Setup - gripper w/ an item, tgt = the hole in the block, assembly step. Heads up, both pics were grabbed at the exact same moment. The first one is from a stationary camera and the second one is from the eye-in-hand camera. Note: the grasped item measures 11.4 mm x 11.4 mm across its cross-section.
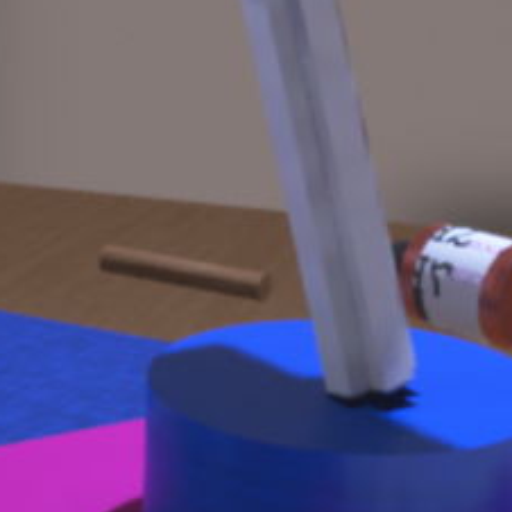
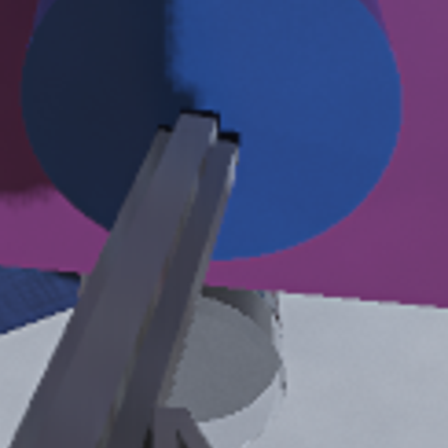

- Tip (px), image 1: [373, 384]
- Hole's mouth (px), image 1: [372, 395]
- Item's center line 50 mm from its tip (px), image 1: [293, 15]
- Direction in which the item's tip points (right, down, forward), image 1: [0.21, 0.97, 0.11]
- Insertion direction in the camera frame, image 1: [-0.05, 0.98, 0.17]
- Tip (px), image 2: [197, 151]
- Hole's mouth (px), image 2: [197, 145]
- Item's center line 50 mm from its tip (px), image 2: [117, 358]
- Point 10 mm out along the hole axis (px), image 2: [198, 190]
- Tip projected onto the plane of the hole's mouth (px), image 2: [197, 145]
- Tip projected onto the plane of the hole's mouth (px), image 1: [372, 395]
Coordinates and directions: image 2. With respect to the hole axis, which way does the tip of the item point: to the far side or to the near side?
Far side
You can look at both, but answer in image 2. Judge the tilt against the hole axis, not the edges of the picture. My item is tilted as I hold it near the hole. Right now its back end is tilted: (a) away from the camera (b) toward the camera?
b
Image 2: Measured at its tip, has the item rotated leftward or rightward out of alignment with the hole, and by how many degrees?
Rightward, 10°
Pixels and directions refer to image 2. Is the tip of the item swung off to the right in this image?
Yes.
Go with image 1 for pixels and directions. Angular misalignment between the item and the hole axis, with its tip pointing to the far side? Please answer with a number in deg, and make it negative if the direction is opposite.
-2
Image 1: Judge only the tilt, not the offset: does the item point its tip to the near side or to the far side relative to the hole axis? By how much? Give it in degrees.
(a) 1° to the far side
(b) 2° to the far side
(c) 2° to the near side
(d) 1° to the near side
c
